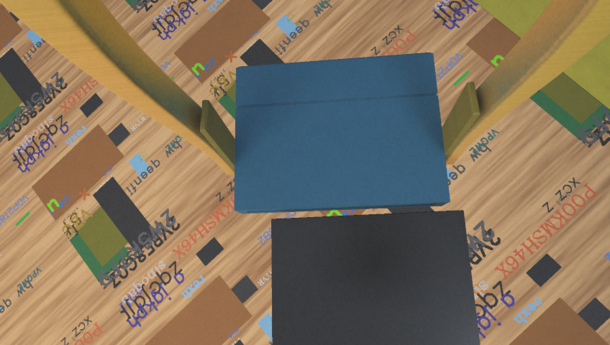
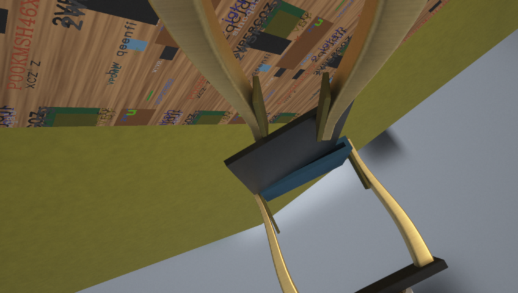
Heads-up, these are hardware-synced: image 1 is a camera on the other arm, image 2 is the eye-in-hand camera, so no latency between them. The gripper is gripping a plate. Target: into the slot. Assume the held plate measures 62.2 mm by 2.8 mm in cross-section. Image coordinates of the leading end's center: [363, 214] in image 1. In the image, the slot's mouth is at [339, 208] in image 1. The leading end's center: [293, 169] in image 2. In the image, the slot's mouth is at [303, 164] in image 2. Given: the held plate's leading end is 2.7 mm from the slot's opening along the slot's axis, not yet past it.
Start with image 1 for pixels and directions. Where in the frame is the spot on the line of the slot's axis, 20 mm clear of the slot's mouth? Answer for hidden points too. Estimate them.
[342, 269]
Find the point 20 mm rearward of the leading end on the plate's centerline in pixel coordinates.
[367, 277]
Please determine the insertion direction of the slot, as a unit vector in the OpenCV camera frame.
[-0.03, -0.97, 0.22]
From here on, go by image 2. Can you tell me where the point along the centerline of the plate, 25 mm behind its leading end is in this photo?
[293, 161]
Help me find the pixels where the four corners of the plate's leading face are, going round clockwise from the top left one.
[252, 191], [332, 144], [334, 147], [254, 195]
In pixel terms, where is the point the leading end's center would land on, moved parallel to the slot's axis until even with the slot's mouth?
[293, 170]
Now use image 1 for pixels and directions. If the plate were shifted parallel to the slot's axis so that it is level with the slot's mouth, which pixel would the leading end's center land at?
[363, 206]
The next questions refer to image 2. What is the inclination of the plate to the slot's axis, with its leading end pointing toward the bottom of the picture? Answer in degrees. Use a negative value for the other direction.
0.0
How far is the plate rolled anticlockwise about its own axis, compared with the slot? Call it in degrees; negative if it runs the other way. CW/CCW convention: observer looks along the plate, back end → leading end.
4.5
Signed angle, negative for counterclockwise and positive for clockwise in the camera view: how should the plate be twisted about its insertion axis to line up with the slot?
4.5°
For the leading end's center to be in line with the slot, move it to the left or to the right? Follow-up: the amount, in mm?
6.6 mm right
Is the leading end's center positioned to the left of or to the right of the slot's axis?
Left
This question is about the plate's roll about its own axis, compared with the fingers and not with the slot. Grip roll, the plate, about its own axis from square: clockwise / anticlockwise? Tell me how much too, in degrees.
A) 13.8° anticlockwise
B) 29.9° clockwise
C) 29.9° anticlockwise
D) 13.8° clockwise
C
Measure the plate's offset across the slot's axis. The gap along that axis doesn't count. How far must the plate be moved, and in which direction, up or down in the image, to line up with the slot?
4.2 mm up
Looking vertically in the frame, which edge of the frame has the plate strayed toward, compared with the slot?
The bottom edge
